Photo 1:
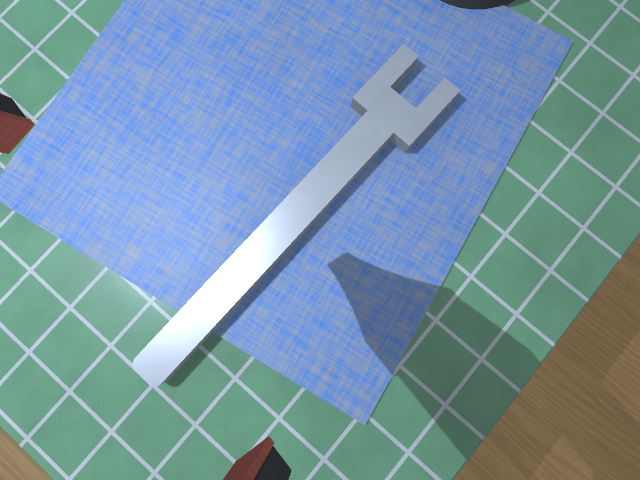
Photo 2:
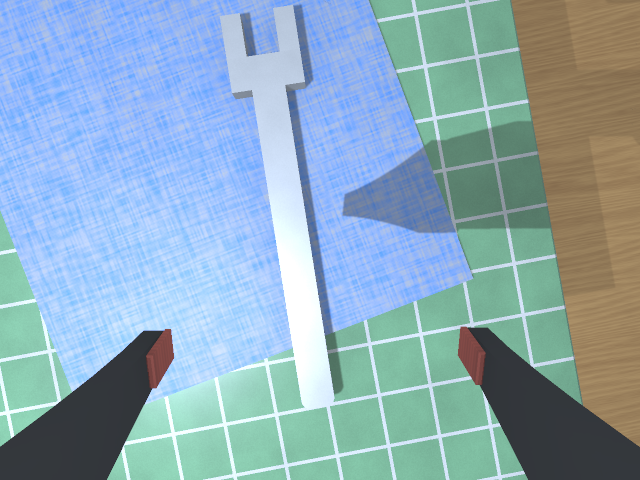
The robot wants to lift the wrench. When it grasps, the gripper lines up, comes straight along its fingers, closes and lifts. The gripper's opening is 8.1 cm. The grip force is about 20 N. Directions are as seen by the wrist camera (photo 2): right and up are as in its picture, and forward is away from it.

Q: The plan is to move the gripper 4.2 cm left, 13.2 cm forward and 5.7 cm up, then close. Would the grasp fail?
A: No.

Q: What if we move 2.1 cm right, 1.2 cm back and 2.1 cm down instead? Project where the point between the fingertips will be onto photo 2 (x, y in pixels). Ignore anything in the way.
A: (399, 434)

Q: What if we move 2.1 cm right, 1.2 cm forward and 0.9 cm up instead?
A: (385, 302)
